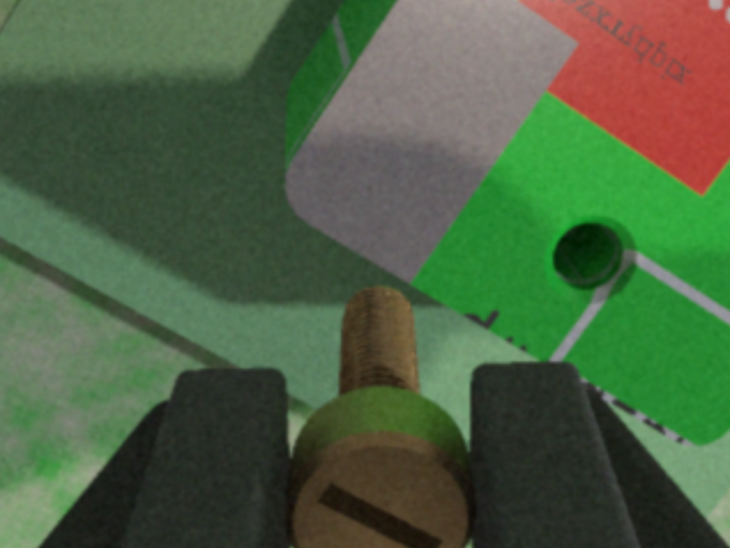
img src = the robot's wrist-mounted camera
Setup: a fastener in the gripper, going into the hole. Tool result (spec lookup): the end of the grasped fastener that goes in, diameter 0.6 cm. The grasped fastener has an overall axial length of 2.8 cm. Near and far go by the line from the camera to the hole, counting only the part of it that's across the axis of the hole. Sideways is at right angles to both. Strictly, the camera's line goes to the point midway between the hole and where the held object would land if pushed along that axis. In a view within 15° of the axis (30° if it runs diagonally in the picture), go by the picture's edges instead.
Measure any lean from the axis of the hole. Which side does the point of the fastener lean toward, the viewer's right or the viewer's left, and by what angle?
The viewer's right, 4°
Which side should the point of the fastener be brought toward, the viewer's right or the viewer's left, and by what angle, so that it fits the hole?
The viewer's left, 4°
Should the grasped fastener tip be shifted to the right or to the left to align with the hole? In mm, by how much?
19.0 mm right
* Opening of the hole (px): [591, 260]
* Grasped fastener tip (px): [378, 317]
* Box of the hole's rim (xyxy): [555, 225, 626, 294]
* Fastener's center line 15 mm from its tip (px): [379, 410]
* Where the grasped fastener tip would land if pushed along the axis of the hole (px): [370, 276]
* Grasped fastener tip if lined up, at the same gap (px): [619, 298]
